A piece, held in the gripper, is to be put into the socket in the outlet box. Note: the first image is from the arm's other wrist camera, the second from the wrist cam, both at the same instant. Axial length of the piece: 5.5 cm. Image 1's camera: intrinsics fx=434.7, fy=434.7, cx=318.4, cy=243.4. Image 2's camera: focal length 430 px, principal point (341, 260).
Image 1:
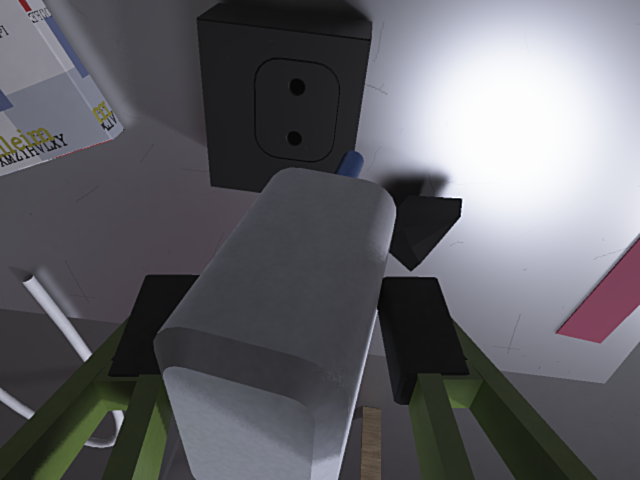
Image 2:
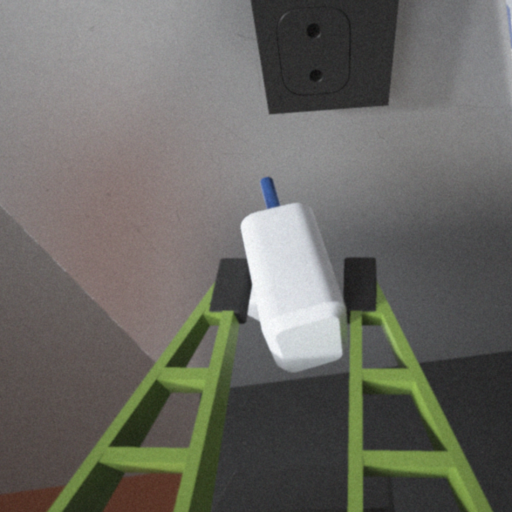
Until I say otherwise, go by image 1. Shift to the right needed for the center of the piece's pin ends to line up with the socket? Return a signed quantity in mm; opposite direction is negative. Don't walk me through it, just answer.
-19.4
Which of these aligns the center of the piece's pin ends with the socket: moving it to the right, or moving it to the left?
left
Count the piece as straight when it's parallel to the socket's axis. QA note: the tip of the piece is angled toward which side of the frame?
Right
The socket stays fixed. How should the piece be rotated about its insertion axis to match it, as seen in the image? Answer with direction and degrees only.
clockwise 2 degrees
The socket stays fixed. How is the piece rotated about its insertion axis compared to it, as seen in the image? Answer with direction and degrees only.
counterclockwise 2 degrees
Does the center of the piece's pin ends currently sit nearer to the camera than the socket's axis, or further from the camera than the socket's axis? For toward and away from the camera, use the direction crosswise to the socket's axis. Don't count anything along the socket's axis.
nearer
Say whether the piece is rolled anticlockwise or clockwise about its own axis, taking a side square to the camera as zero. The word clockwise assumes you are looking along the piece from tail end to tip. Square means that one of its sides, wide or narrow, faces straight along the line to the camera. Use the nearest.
anticlockwise
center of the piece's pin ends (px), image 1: (349, 200)
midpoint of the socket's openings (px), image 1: (295, 113)
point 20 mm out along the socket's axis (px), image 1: (285, 138)
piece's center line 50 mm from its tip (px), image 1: (261, 409)
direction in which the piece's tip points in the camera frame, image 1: [0.27, -0.59, 0.76]
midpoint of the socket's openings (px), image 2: (315, 54)
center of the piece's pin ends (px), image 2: (271, 201)
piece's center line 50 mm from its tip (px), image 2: (306, 329)
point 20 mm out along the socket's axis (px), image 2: (319, 81)
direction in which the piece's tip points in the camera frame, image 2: [-0.28, -0.78, 0.56]
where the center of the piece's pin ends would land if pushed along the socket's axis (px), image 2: (267, 85)
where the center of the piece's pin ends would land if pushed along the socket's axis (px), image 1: (360, 86)
